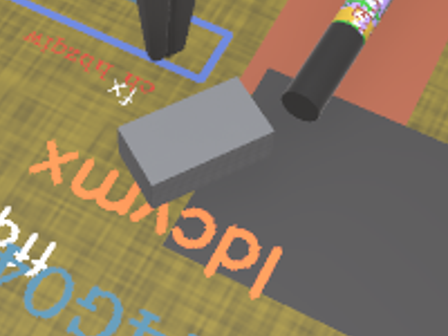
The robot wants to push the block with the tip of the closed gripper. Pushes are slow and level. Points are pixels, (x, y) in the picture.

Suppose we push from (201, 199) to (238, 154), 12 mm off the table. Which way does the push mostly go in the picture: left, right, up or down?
up

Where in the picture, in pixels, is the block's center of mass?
(195, 142)

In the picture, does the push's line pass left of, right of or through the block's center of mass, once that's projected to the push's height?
Right of it

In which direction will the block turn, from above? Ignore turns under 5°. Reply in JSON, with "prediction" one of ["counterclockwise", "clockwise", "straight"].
{"prediction": "counterclockwise"}
